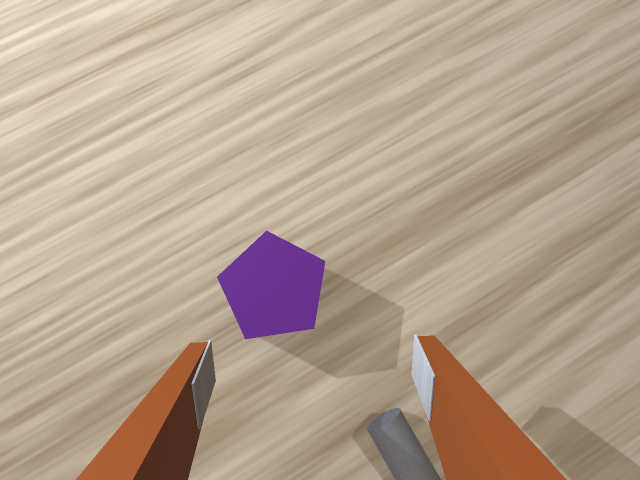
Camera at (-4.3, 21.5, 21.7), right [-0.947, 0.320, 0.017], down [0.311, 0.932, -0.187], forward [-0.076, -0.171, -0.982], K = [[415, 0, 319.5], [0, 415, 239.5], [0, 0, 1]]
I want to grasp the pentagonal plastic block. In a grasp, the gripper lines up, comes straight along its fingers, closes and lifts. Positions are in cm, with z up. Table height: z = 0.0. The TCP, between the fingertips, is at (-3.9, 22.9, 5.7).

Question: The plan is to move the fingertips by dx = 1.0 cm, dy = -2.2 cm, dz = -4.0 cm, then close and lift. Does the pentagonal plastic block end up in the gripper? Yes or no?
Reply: Yes

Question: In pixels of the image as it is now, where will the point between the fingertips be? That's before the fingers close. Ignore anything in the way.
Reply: (278, 311)

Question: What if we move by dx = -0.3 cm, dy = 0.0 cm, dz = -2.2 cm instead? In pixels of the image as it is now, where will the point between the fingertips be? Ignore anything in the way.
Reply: (319, 350)

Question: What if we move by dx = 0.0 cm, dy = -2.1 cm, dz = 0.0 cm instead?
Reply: (295, 302)
